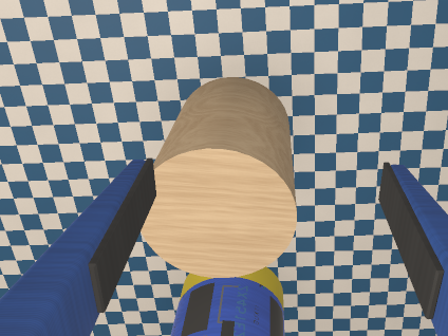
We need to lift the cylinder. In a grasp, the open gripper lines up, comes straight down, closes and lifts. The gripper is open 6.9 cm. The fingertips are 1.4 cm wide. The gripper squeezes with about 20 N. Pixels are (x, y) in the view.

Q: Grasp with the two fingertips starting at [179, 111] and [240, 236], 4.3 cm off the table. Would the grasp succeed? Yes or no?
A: Yes
